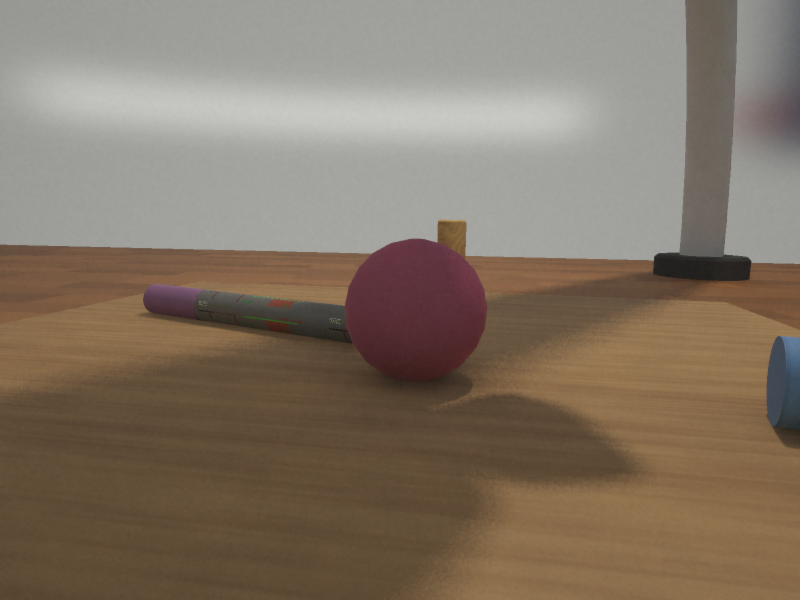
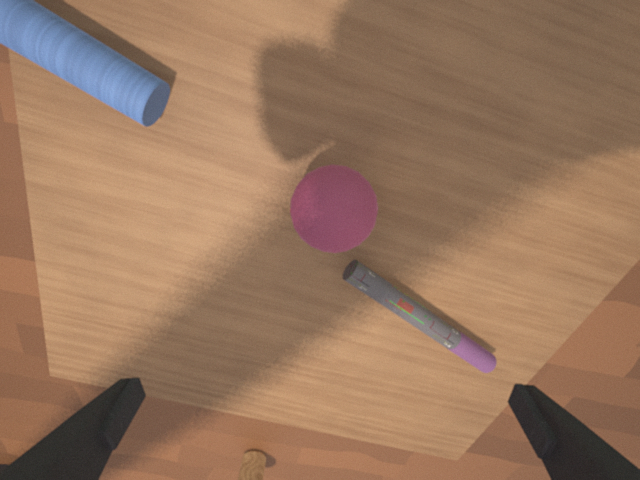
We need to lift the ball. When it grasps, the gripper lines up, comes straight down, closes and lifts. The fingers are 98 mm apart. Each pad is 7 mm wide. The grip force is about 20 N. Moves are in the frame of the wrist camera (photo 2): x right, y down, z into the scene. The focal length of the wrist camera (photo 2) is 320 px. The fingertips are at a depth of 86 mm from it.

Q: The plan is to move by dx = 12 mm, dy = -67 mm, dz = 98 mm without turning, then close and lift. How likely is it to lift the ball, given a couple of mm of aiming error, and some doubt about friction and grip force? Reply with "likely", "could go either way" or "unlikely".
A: likely

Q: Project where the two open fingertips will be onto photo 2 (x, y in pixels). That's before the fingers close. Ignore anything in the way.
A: (258, 192) and (428, 193)

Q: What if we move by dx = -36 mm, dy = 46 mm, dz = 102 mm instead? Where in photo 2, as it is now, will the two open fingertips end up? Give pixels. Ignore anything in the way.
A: (177, 385) and (344, 388)

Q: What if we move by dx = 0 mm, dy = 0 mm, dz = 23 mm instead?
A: (180, 355) and (469, 359)

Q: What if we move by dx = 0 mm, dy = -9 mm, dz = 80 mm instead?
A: (228, 297) and (417, 299)

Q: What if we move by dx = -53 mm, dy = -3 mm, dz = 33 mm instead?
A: (49, 339) and (312, 342)
